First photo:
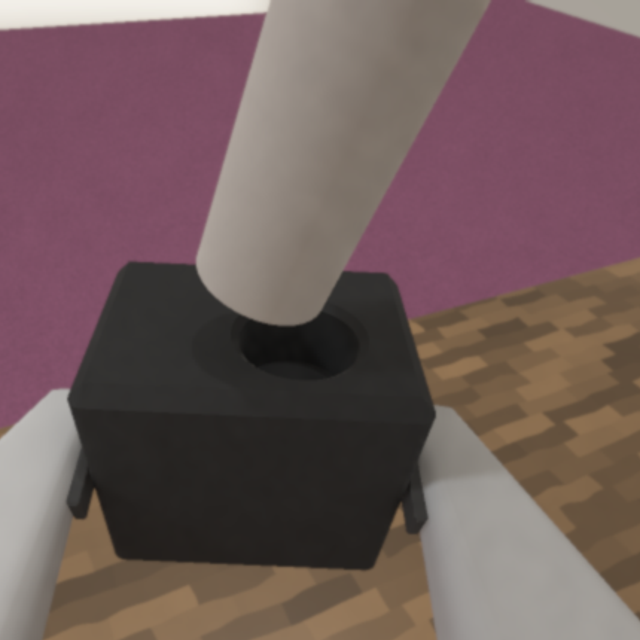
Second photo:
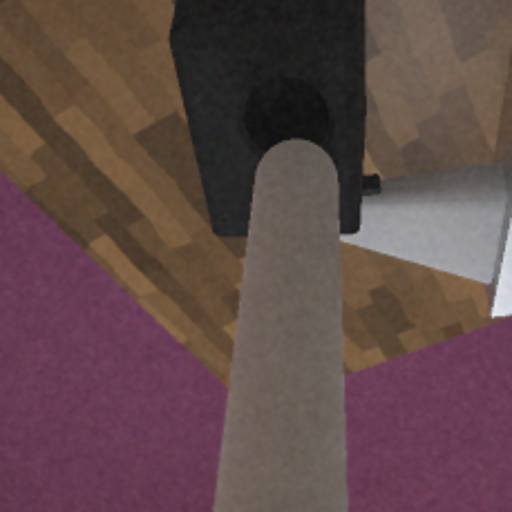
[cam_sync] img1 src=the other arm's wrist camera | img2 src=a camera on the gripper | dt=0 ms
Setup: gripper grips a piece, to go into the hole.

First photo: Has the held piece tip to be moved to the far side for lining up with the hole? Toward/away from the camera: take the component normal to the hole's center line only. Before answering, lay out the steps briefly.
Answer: The first photo: leading end at (261, 278), hole at (299, 334)
The second photo: leading end at (296, 184), hole at (286, 123)
Let g be the gap along the axis, d the offset away from the first photo's camera, and s the offset to the right in the first photo
s ≈ -5.3 mm
In the first photo it looks 5.9 mm out along the axis: 0.81 g + 0.59 d + 0.03 s = 5.9
In the second photo it looks 3.1 mm across the axis (right is positive): -0.99 d - 0.14 s = 3.1
Solving: g = 9.2 mm, d = -2.4 mm
Answer: yes

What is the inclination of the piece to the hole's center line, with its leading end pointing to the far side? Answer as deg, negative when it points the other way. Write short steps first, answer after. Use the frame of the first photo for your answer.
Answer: If it were straight, the piece would be seen about 60° from end-on
It's seen about 57° from end-on
Its back end leans 60 - 57 = 3° to the near side, so its leading end points to the far side
Answer: +3

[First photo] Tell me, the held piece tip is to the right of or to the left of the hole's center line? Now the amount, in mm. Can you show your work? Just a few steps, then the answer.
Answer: Leading end at (261, 278), hole at (299, 334)
Gap along the axis ≈ 9.3 mm
Pushed straight in, it lands at (258, 342)
Its miss has a component of 40.4 px left
Scale that way ≈ 7.65 px/mm
Offset = 40.4 / 7.65 = 5.3 mm
Answer: left, 5.3 mm
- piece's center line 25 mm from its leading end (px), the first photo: (364, 28)
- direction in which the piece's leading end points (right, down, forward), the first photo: [-0.32, 0.59, 0.74]
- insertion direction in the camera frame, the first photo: [-0.03, 0.69, 0.73]
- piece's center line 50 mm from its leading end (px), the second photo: (289, 332)
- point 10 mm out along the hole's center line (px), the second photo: (281, 161)
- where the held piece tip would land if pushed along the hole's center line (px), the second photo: (299, 149)

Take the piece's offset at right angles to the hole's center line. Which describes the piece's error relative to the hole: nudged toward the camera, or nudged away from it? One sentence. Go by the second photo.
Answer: It's nudged away from the camera.
